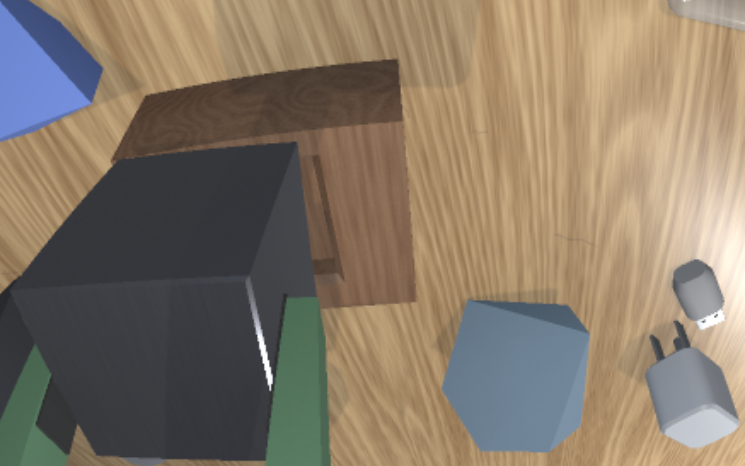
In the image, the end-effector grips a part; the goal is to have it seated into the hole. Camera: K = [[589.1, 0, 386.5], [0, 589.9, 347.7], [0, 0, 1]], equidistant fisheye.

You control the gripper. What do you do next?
Tilt the part's tail end 6° right and 12° to the far side, pivoting on its leading end. Turn it 3° counterclockwise, as seen from its tail end. Shift the part 6.5 mm right and 13.6 mm to the far side. Then push it straight in.
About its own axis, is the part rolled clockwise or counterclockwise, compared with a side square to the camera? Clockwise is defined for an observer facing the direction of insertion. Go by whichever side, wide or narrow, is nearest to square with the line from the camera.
Counterclockwise
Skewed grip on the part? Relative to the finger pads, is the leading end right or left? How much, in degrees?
0°
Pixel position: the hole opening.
(248,233)
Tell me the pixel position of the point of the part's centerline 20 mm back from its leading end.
(196,284)
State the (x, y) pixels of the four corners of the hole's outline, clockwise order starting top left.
(150,184), (311,162), (337,278), (200,290)
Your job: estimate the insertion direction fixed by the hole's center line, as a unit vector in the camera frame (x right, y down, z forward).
[-0.02, -0.82, 0.58]
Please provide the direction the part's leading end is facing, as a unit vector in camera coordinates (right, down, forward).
[0.01, -0.66, 0.75]
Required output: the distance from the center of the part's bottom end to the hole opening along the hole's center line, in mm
14.6
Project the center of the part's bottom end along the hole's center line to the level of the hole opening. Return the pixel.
(231,187)
